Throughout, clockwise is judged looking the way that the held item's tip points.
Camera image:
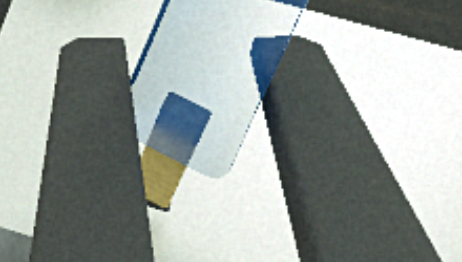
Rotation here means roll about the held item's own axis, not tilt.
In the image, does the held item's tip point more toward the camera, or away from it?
Away

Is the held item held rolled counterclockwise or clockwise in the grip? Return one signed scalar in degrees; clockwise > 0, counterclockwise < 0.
29
